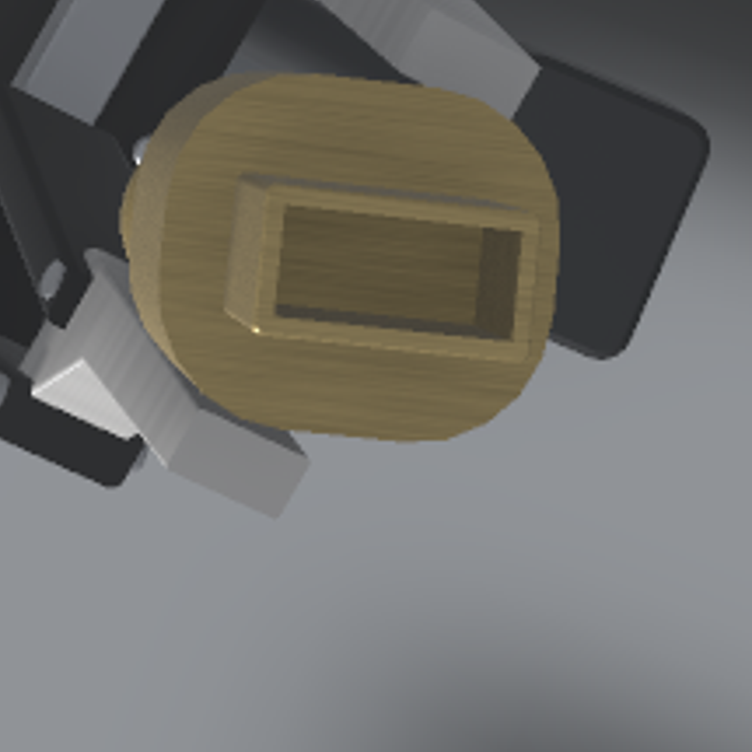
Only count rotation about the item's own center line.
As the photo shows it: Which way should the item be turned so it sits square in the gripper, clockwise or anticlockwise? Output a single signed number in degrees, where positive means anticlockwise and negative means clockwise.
-22.4

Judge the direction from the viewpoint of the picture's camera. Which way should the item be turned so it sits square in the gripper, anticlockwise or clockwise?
clockwise
